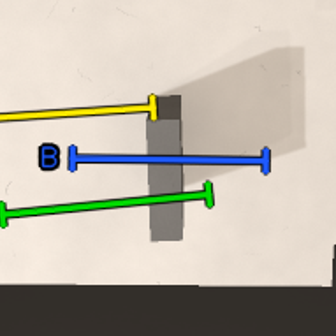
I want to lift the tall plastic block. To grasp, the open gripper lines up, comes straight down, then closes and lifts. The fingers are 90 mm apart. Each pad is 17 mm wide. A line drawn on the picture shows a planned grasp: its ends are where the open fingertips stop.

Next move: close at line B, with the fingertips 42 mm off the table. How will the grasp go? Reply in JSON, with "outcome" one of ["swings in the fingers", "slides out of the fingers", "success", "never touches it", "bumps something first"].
{"outcome": "success"}
